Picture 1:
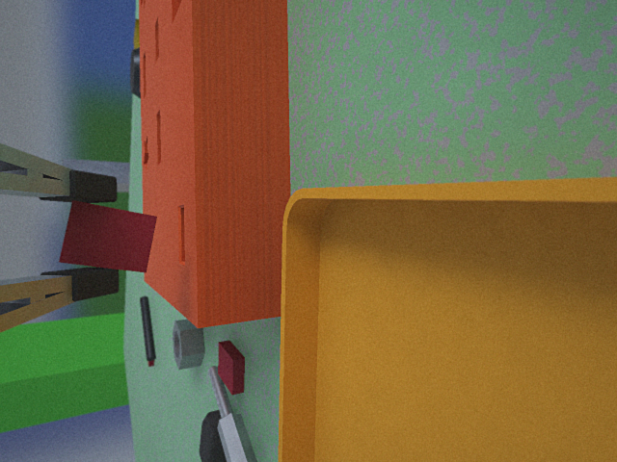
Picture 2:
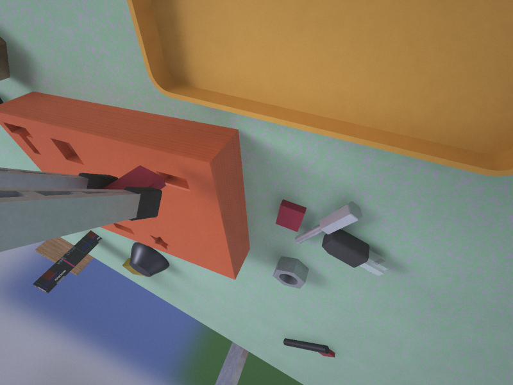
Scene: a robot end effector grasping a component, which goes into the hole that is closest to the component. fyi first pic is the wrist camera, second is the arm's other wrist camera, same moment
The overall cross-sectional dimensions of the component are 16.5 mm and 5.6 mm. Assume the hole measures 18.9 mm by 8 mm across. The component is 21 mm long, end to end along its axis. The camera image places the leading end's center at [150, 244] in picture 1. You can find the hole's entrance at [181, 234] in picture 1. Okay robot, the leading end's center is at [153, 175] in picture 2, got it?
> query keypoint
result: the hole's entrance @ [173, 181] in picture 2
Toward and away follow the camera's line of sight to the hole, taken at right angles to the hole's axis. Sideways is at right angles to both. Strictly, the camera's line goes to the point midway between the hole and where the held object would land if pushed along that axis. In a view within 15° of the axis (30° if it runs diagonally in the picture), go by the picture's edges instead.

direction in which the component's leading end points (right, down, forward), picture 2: [0.55, -0.60, 0.58]
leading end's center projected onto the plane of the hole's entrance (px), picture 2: [168, 160]
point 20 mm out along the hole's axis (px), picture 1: [116, 236]
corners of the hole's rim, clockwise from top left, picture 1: [178, 208], [183, 206], [184, 263], [179, 261]
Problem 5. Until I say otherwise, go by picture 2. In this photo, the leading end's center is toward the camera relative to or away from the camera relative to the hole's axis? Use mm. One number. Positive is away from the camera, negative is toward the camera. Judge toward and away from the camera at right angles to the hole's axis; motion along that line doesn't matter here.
-12
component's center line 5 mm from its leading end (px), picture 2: [144, 181]
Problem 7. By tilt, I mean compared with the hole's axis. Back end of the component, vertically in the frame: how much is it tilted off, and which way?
8°, up
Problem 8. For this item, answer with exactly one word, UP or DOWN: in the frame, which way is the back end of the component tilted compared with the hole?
UP
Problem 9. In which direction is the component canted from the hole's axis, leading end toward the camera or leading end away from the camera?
toward
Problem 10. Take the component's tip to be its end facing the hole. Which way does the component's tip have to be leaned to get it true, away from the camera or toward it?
Away
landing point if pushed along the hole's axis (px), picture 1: [192, 242]
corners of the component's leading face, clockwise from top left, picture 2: [140, 165], [162, 176], [166, 185], [144, 173]
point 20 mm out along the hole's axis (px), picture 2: [149, 206]
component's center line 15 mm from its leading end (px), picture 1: [93, 235]
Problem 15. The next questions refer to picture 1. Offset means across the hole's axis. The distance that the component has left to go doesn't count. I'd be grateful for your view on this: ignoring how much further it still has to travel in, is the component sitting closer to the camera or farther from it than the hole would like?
closer
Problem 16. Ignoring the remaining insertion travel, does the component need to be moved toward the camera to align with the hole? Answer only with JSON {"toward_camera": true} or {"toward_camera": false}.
{"toward_camera": false}
